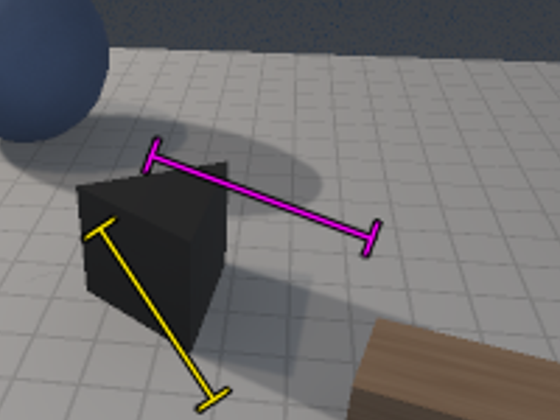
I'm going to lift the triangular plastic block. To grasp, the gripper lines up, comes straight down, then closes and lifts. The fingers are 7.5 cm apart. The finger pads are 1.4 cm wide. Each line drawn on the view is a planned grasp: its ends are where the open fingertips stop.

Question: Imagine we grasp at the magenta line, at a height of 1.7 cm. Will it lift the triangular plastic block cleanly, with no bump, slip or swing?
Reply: No
